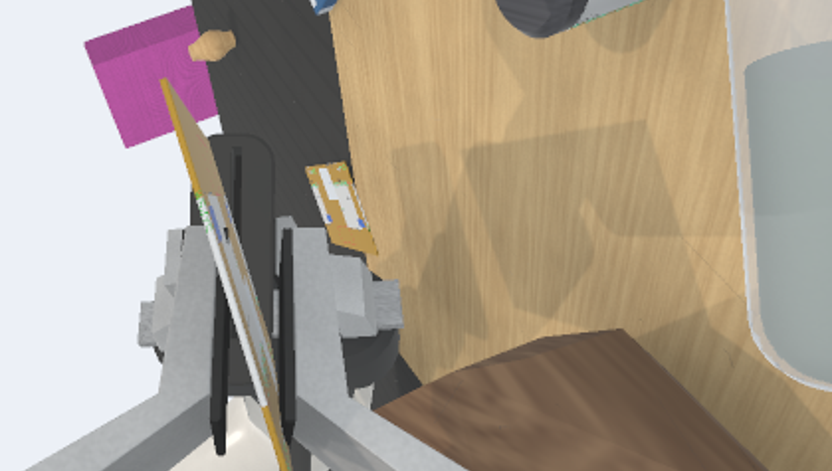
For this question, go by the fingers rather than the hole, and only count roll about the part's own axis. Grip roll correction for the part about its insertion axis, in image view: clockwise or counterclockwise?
clockwise
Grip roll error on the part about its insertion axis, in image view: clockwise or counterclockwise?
counterclockwise
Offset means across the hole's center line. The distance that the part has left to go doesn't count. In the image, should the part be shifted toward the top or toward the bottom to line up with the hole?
Toward the bottom
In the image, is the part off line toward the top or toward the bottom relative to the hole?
Toward the top
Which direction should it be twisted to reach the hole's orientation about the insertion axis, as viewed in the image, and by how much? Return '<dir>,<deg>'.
clockwise,17.7
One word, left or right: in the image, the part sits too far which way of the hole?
right
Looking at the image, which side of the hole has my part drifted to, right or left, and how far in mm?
Right, 1 mm
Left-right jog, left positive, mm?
1 mm
